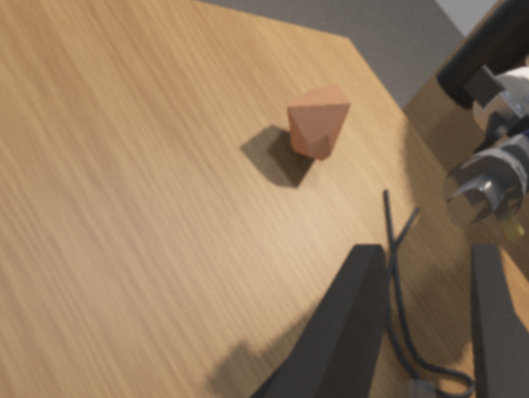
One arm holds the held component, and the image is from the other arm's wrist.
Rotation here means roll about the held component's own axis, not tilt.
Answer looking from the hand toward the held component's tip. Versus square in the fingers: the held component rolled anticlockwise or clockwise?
Anticlockwise
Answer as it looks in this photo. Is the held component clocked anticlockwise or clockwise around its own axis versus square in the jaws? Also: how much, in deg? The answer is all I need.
13.0 degrees clockwise
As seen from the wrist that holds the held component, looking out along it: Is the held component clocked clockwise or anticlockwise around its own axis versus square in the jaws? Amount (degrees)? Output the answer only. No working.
13.0 degrees anticlockwise
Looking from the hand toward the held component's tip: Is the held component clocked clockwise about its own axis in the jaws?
No
